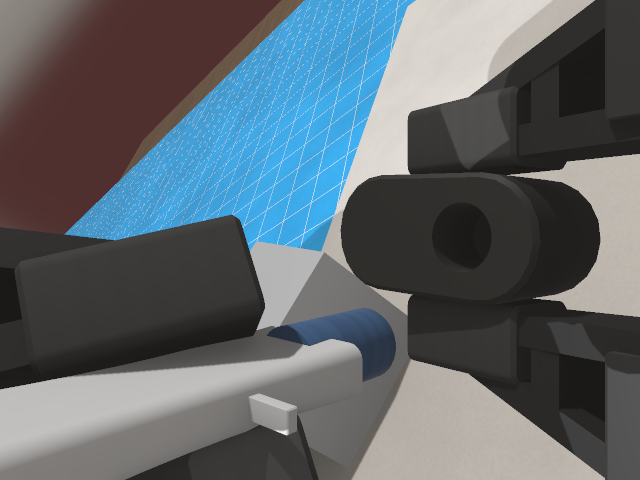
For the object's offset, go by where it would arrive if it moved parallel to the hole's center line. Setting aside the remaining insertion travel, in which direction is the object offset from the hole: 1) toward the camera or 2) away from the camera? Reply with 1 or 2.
2
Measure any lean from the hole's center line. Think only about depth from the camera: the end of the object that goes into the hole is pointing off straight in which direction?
Away from the camera
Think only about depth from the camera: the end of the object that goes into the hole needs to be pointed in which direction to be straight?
Toward the camera
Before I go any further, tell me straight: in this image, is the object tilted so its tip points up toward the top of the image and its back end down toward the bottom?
Yes
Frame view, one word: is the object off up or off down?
down
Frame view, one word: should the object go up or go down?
up
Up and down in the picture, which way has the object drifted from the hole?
Down
